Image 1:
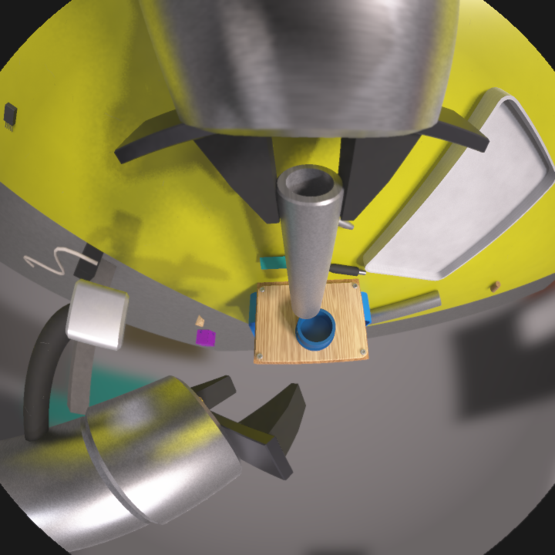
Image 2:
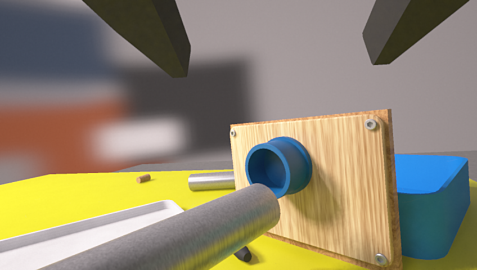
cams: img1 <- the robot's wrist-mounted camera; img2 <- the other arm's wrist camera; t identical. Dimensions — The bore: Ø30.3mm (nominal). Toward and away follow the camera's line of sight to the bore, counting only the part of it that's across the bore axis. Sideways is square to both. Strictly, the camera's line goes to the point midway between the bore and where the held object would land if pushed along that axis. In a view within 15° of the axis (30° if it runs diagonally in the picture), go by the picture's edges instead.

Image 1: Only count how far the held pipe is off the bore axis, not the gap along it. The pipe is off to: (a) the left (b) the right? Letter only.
a
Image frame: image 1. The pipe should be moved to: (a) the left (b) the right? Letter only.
b
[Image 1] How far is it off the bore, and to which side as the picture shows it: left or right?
12.1 mm to the left
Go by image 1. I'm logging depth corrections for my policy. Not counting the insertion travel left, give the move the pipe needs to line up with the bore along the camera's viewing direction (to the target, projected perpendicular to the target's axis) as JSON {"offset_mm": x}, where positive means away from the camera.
{"offset_mm": -12.3}
